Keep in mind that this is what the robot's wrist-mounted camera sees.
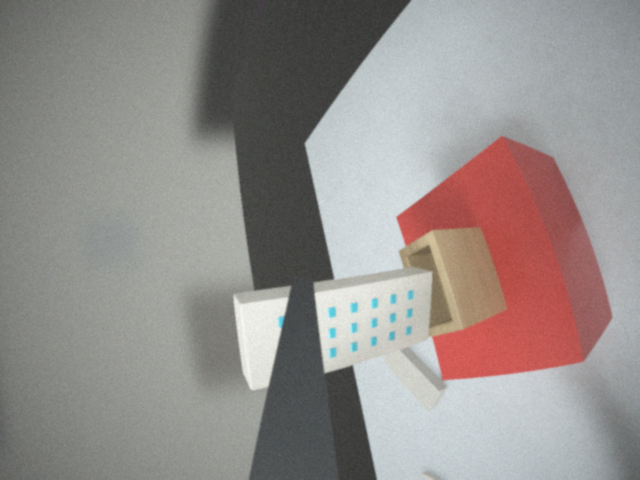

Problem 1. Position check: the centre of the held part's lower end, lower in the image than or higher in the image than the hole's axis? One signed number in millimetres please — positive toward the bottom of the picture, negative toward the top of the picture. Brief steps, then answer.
Tip at [421, 303], hole at [428, 287]
Gap along the axis ≈ 2.6 mm
Pushed straight in, it lands at [424, 302]
Its miss has a component of 13.7 px toward the bottom of the picture
Scale that way ≈ 1.65 px/mm
Offset = 13.7 / 1.65 = 8.3 mm
Final answer: +8.3
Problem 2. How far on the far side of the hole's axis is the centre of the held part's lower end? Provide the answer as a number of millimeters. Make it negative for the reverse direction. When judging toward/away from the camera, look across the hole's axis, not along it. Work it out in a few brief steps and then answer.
Tip at [421, 303], hole at [428, 287]
Gap along the axis ≈ 2.6 mm
Pushed straight in, it lands at [424, 302]
Its miss has a component of 7.1 px to the far side
Scale that way ≈ 1.16 px/mm
Offset = 7.1 / 1.16 = 6.1 mm
Final answer: +6.1
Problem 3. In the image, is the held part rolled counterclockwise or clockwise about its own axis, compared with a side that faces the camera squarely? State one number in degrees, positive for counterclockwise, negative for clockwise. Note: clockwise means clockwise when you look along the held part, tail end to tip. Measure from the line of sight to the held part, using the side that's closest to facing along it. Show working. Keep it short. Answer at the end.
Across its tip, its midline runs from [419, 334] to [422, 269]
Square to the camera, that would run from [429, 335] to [412, 270]
So it's rolled about 25° clockwise
Final answer: -25
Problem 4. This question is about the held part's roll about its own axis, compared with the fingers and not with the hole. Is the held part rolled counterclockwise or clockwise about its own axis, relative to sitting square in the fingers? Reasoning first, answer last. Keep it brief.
Across its tip, its midline runs from [419, 334] to [422, 269]
Square in the fingers, that would run from [410, 326] to [433, 276]
So it's rolled about 26° counterclockwise
Final answer: Counterclockwise
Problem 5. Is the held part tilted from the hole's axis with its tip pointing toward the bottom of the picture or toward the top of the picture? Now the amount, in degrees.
0 degrees
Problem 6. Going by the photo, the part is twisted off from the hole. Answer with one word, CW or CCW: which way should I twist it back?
CCW
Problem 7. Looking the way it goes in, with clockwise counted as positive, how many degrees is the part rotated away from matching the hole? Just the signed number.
+28
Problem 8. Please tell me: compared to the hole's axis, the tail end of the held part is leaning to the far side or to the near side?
Far side
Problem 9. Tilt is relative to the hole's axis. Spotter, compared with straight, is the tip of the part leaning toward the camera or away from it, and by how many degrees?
Toward the camera, 2°
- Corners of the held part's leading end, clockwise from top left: [414, 267], [432, 272], [427, 338], [411, 330]
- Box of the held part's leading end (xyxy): [411, 267, 432, 338]
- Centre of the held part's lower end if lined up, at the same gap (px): [425, 287]
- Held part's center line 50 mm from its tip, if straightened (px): [352, 320]
